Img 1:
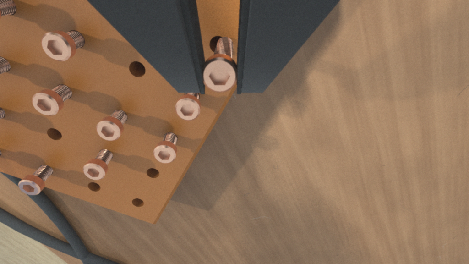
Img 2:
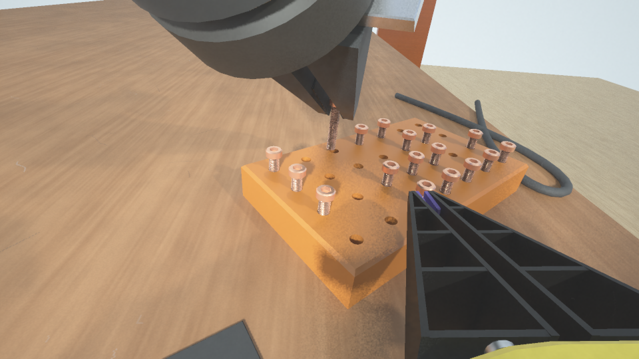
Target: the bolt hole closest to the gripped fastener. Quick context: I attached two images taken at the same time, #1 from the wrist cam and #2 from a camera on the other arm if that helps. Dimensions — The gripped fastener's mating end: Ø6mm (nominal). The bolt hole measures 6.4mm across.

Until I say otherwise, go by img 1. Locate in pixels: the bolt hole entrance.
(218, 44)
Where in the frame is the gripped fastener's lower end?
(225, 44)
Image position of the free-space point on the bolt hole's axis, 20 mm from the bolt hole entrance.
(215, 59)
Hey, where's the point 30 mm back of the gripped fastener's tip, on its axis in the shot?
(220, 70)
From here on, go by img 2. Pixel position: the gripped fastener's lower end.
(330, 148)
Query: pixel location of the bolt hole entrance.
(334, 150)
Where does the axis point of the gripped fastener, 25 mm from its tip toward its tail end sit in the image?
(335, 113)
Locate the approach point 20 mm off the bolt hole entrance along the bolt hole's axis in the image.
(337, 123)
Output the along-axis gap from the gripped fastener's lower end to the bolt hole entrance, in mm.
1.2 mm
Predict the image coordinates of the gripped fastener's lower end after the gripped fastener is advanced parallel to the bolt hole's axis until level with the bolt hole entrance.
(330, 150)
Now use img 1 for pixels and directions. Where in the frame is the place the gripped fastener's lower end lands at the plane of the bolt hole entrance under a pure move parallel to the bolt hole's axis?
(225, 44)
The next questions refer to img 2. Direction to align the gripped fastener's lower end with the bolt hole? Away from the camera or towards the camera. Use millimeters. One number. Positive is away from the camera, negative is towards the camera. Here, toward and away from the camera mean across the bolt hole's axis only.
-0.6
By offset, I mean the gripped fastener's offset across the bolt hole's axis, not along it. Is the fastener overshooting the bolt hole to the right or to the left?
left
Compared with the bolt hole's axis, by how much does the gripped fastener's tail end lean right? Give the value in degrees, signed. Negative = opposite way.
+1
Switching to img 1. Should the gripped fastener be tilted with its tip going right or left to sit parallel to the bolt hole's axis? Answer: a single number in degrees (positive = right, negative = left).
-1
